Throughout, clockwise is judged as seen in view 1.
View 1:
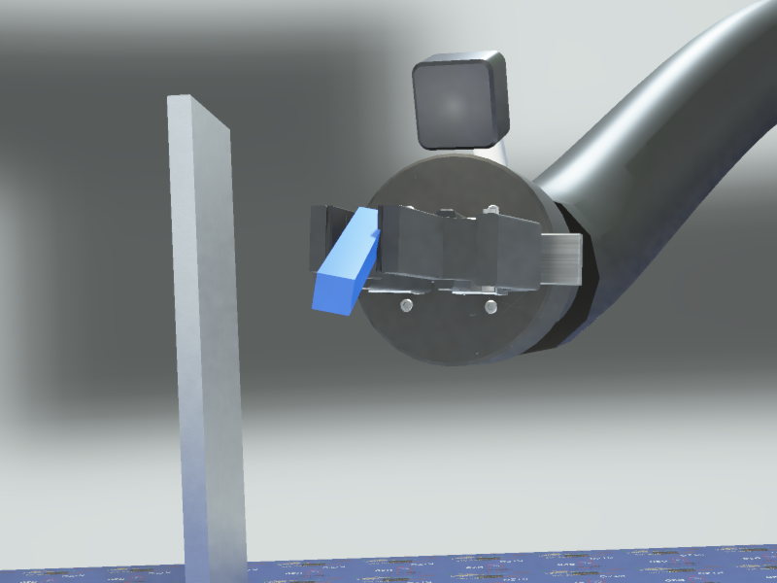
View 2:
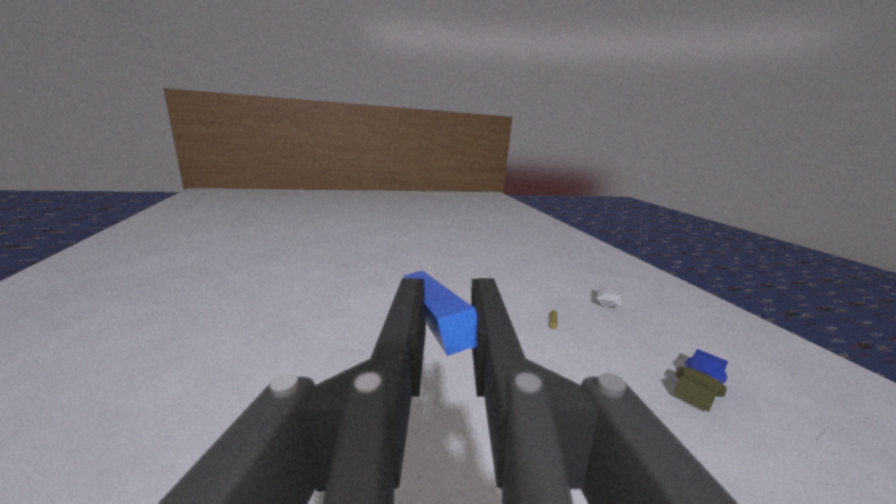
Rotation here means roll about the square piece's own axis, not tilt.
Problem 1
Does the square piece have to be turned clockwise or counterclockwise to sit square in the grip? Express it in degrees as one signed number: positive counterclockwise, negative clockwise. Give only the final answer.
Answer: 14
